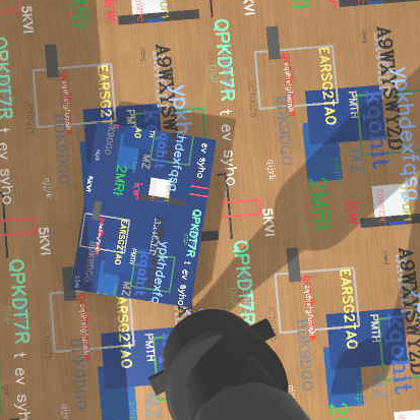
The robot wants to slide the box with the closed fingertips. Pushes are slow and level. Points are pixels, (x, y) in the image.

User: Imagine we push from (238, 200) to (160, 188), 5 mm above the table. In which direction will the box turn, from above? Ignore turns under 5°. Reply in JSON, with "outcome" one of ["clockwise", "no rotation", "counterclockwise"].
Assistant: {"outcome": "counterclockwise"}

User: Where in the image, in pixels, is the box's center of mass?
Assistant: (144, 214)

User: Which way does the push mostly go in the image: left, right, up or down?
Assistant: left
